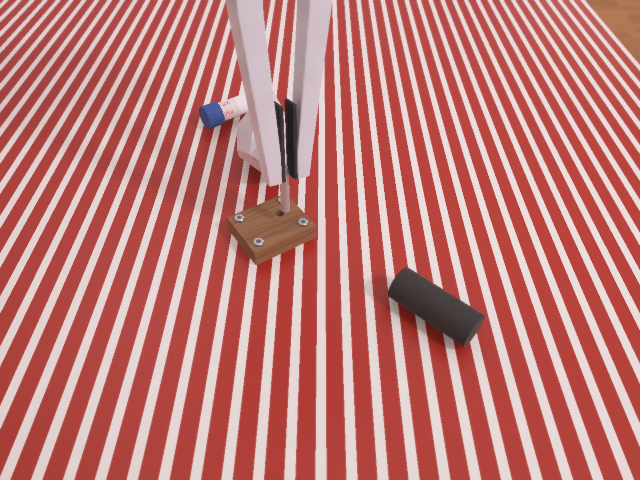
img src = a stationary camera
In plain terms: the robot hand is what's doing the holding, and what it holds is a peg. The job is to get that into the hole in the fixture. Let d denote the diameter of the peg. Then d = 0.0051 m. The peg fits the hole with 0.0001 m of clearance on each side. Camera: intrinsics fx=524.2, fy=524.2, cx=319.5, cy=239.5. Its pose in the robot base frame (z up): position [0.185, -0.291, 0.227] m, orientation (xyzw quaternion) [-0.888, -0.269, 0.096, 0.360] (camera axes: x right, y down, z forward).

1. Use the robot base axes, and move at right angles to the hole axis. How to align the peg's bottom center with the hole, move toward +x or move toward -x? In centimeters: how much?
-x, 0.74 cm
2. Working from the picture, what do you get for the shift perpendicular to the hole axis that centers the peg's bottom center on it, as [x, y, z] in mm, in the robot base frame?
[-7.4, 4.1, 0.0]
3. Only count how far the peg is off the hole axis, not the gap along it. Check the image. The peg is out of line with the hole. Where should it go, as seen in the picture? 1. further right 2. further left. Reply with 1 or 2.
2
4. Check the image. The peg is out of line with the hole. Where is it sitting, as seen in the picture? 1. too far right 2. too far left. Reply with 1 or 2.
1
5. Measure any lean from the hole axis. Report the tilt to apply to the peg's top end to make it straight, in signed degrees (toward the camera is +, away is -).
+11°
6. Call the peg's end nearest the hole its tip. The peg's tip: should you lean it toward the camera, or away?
away
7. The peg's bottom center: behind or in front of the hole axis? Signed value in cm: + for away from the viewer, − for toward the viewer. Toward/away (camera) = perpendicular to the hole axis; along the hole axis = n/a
-0.77
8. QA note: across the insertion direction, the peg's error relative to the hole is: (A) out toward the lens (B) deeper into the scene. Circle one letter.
A
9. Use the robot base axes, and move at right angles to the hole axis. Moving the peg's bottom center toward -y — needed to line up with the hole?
no
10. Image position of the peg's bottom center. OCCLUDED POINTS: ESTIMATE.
(285, 210)
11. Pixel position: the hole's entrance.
(279, 213)
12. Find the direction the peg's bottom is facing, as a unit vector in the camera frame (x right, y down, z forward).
[-0.01, 0.81, 0.58]
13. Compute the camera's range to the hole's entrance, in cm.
31.5 cm
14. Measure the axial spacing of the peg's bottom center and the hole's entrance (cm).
0.94 cm
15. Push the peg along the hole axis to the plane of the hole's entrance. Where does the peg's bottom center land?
(285, 222)
